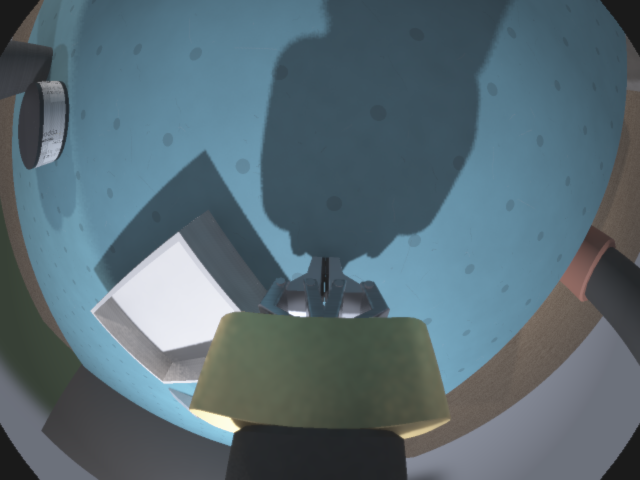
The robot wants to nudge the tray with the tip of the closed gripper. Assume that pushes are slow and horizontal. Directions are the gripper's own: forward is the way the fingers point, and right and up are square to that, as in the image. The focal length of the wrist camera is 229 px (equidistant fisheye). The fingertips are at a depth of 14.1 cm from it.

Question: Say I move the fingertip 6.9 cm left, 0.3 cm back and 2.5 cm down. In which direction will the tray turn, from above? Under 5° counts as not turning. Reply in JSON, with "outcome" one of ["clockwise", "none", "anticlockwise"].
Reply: {"outcome": "none"}

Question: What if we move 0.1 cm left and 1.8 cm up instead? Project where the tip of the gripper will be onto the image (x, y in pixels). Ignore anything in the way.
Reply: [323, 249]
